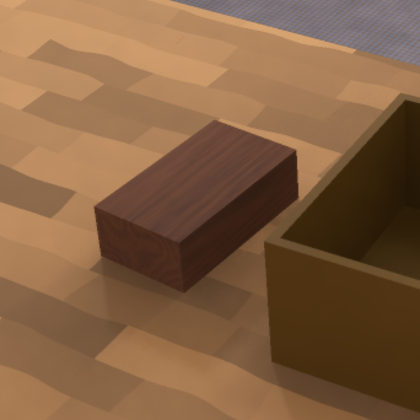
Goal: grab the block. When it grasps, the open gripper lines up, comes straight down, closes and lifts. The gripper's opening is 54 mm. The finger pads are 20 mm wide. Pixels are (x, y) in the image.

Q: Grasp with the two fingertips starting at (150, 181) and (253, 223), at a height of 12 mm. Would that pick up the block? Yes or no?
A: Yes
